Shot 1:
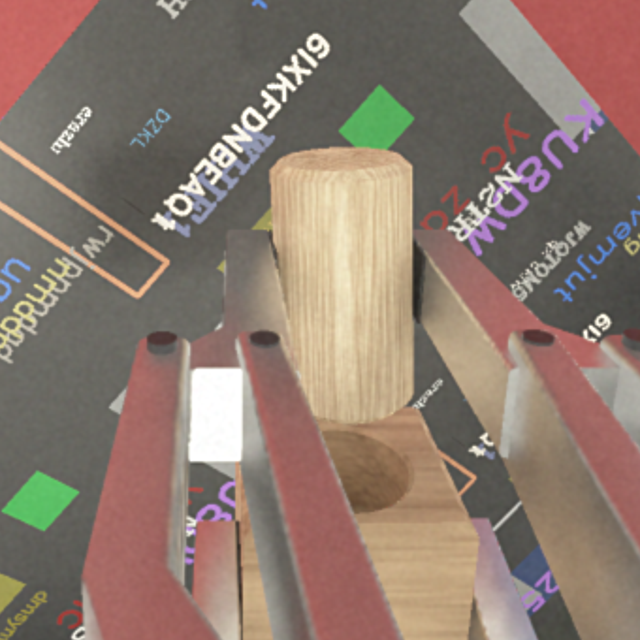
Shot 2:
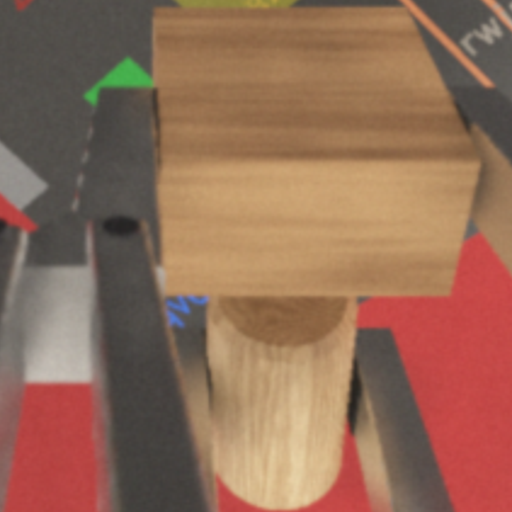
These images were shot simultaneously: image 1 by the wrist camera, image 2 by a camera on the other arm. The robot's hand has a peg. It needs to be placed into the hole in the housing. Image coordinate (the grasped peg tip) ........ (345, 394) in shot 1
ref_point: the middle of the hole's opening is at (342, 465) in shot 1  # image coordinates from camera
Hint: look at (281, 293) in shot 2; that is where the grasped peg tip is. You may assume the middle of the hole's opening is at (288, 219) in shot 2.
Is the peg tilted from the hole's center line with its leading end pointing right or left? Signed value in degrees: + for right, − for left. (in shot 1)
4
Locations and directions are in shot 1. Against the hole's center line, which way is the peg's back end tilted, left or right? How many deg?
4° left
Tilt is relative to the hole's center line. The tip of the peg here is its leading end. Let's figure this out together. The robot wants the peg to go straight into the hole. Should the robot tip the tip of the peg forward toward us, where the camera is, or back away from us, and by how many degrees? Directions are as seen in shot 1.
Back away from us, 3 degrees.
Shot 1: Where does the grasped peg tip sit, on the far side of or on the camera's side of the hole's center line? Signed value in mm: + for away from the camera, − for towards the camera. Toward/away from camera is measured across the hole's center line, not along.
-0.5
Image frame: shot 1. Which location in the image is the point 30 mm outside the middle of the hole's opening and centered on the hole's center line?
(348, 345)
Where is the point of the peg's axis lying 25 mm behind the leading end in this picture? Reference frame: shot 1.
(342, 286)
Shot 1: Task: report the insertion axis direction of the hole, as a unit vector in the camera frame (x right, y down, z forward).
[0.00, 0.96, 0.28]
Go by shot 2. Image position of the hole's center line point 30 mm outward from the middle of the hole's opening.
(275, 334)
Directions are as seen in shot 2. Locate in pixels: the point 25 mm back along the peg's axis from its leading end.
(278, 375)
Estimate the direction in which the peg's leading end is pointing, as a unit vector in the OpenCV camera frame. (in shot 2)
[-0.06, -0.82, -0.57]
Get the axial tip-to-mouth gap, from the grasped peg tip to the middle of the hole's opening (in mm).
18.2
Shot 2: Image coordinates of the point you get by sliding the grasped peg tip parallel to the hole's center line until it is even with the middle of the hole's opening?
(289, 220)
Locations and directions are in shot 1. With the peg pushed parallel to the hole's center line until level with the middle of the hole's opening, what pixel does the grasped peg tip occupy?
(341, 466)
